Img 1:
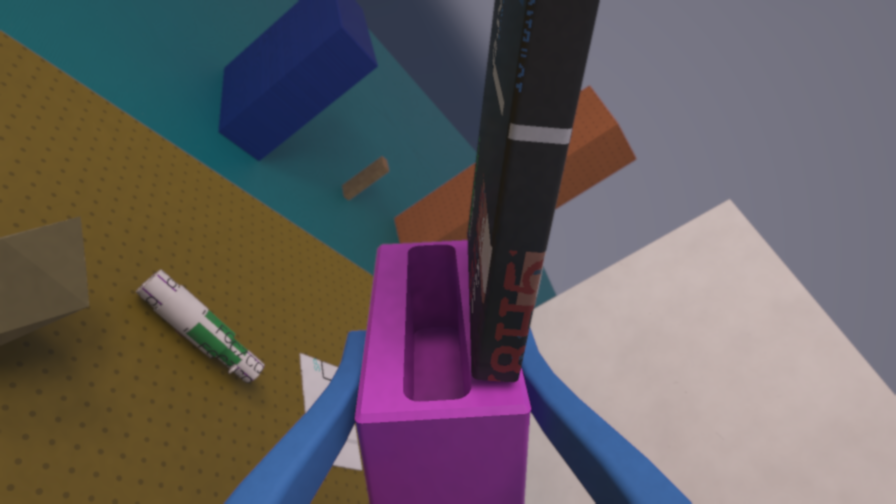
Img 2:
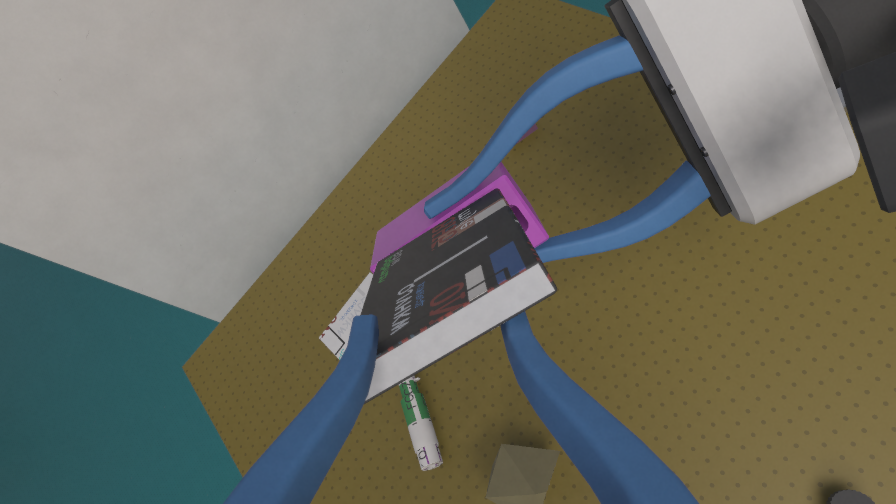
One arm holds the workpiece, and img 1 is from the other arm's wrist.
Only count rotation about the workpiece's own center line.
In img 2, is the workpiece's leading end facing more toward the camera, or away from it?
away

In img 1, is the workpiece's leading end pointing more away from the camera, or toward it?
away

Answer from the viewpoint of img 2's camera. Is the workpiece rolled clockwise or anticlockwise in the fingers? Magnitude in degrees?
30 degrees anticlockwise

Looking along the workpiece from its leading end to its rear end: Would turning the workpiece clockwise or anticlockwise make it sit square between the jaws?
anticlockwise

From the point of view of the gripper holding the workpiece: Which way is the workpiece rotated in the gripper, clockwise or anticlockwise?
anticlockwise
